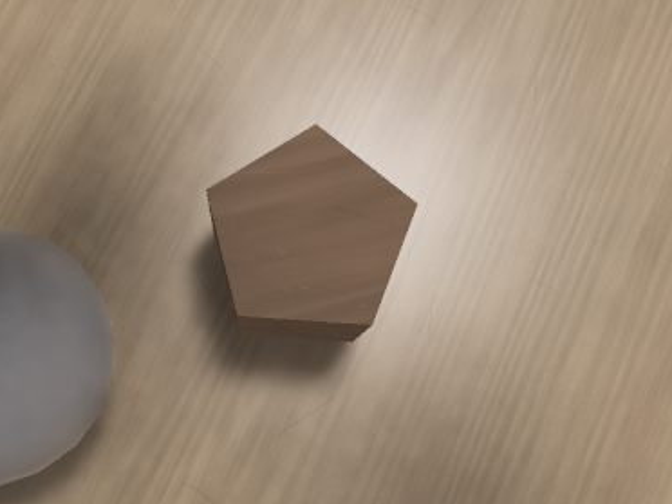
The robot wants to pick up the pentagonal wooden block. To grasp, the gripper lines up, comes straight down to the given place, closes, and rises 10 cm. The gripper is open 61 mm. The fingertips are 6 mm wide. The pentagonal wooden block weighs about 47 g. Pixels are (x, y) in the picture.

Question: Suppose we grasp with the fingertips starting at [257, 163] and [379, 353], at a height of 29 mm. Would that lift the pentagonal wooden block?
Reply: Yes
